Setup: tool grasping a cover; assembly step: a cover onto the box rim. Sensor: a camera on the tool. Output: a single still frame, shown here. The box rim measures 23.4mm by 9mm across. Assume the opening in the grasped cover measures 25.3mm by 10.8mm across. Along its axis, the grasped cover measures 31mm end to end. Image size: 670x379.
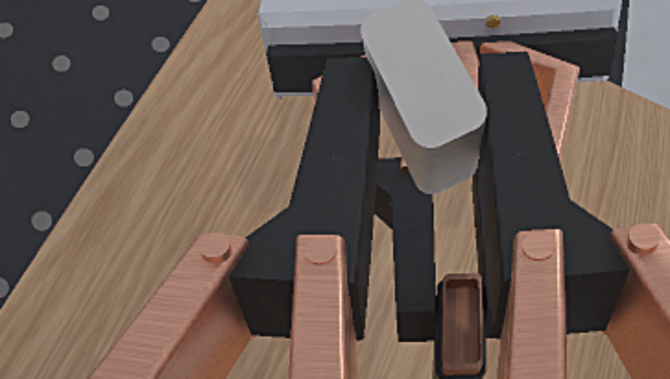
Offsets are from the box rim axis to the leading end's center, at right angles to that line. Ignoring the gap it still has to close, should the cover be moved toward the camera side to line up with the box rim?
Yes

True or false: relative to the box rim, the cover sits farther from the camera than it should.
True

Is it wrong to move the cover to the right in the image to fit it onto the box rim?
No

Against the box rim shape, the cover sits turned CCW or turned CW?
CCW

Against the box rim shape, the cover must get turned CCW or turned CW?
CW

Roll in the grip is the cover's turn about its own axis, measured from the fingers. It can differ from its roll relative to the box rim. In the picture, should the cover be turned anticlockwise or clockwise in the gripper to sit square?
clockwise

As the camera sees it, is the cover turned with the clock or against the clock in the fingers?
against

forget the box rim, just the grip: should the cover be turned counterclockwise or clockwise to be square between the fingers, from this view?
clockwise

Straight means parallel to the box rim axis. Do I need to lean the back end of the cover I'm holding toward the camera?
No.
